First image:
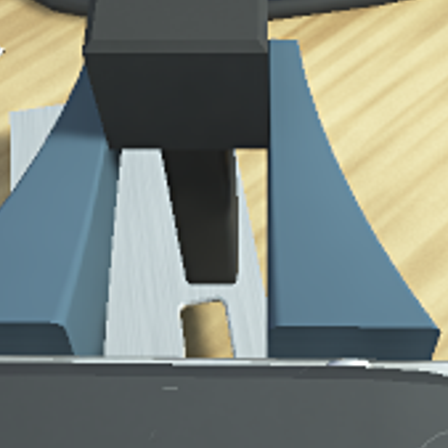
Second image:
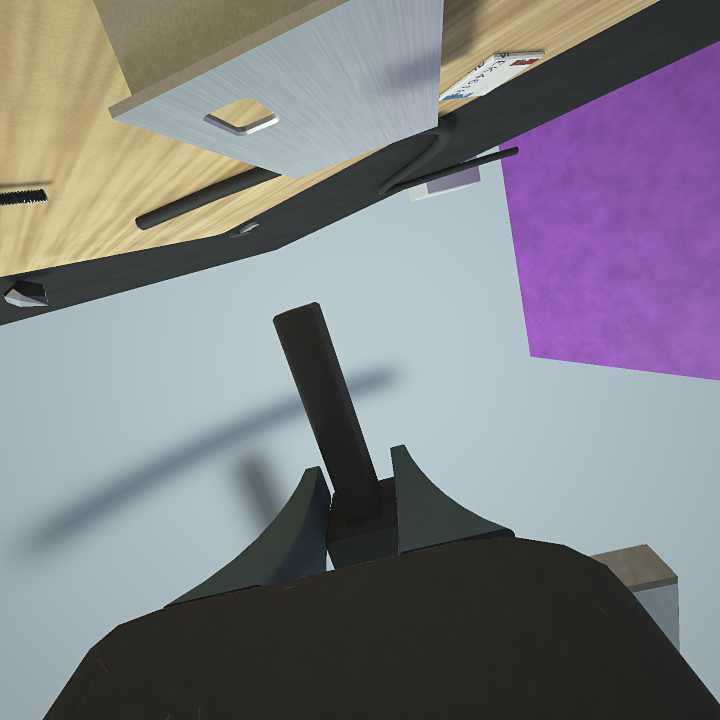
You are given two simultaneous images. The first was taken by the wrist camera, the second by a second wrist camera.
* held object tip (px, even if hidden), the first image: [212, 247]
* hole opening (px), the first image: [206, 334]
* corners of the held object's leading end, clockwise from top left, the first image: [193, 213], [235, 214], [233, 282], [189, 282]
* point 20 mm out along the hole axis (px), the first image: [203, 290]
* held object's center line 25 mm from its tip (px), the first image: [204, 181]
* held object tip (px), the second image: [296, 308]
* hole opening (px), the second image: [244, 119]
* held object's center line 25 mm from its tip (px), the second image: [331, 408]
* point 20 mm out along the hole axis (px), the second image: [279, 223]
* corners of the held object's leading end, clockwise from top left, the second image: [274, 316], [287, 310], [315, 301], [307, 305]
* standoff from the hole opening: 38 mm
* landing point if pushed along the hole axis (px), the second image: [232, 122]
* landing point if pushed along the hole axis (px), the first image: [217, 336]
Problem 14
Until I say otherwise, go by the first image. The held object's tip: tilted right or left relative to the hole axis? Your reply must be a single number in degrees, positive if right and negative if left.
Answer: 1.7
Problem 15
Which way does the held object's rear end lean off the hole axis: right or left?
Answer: left
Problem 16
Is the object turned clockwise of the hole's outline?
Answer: Yes.
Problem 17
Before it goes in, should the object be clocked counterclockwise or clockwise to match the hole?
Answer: counterclockwise
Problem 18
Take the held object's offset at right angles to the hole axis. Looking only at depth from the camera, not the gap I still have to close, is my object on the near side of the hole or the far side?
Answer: It's on the near side.
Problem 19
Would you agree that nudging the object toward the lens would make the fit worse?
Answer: Yes
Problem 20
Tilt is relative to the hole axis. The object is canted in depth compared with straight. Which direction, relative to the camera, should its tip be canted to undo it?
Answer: Toward the camera
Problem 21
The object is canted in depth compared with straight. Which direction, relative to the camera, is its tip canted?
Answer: Away from the camera
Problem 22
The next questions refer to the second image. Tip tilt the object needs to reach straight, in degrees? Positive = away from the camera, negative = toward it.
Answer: -4.7°
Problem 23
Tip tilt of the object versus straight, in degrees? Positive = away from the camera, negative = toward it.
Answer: +4.7°
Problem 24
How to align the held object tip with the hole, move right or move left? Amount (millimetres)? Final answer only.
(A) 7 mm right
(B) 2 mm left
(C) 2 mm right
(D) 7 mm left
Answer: C
